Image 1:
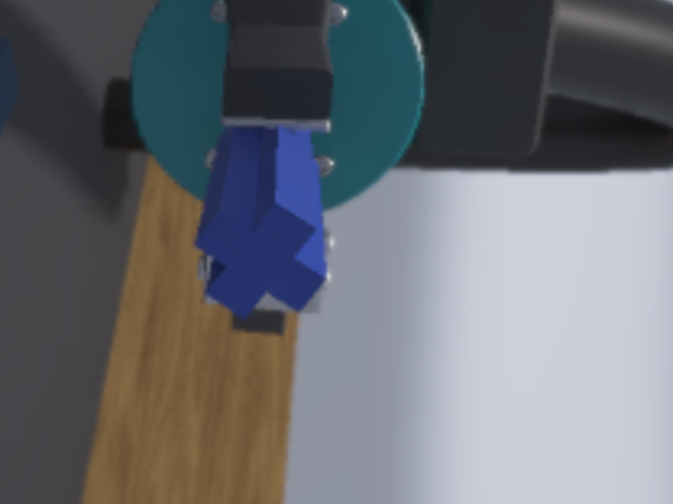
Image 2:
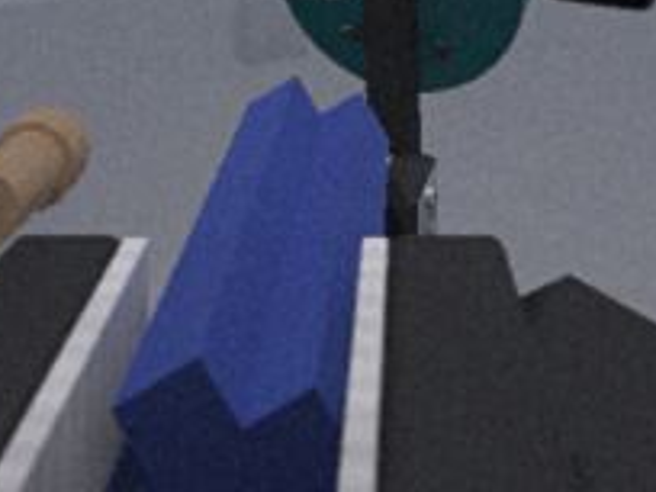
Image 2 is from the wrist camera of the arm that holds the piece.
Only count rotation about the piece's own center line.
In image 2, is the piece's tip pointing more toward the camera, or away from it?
away
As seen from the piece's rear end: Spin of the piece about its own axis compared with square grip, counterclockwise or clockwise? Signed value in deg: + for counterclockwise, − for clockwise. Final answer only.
31
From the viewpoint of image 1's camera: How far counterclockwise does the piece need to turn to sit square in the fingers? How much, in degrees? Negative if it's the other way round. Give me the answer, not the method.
31
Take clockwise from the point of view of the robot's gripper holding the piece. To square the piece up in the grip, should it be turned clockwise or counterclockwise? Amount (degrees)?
clockwise, 31°
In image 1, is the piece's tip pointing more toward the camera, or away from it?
toward
